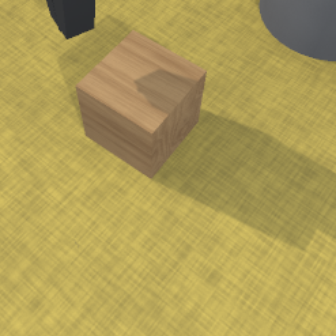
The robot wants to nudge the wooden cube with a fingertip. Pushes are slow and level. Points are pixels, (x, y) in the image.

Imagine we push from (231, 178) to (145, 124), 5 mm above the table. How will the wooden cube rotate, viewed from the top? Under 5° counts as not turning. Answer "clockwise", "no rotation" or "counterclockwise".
no rotation
